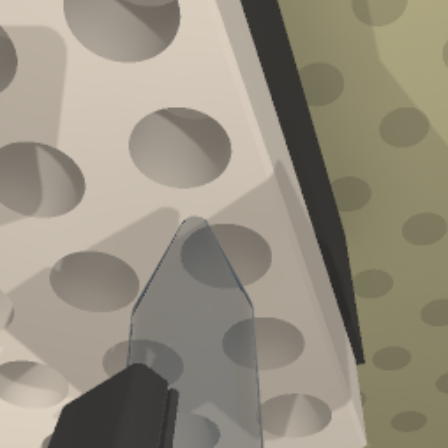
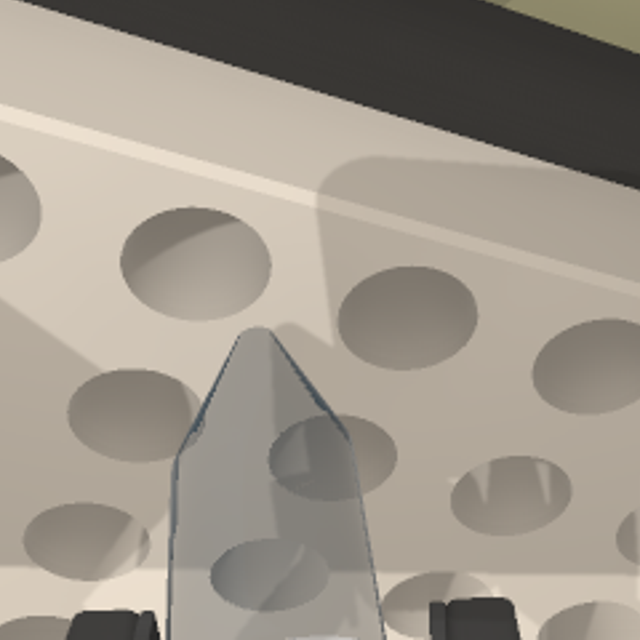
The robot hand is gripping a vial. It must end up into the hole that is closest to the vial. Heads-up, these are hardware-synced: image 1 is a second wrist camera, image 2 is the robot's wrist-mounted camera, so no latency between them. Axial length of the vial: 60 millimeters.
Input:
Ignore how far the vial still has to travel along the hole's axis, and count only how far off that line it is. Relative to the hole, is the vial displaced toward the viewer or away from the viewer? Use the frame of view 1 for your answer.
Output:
Away from the viewer
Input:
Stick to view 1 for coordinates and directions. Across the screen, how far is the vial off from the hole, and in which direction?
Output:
6 mm to the right
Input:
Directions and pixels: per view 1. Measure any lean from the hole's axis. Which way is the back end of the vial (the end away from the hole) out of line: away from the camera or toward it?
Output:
Away from the camera
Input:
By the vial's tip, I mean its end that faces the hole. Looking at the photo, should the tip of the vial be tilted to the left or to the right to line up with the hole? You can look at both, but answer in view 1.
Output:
To the right.
